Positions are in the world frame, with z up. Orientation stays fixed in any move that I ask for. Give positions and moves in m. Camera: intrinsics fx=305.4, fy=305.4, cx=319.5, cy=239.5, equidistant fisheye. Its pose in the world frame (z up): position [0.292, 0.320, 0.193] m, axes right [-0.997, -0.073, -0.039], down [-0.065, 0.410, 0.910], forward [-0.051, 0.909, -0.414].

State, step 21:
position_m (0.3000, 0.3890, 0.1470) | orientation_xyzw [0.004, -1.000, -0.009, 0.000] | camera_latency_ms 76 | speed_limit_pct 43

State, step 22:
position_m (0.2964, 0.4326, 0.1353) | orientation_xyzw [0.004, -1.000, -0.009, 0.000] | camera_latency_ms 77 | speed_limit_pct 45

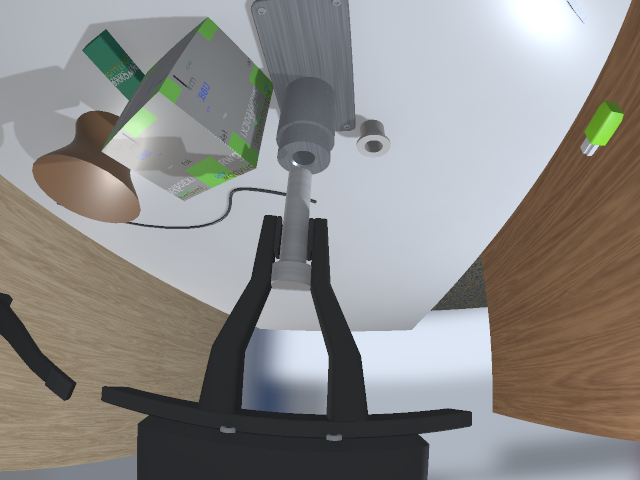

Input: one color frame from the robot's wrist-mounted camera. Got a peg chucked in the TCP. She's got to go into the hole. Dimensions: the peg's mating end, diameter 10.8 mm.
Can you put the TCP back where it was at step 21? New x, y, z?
(0.3000, 0.3890, 0.1470)

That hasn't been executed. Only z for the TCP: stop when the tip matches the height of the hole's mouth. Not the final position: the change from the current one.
(0.0000, 0.0000, -0.0113)
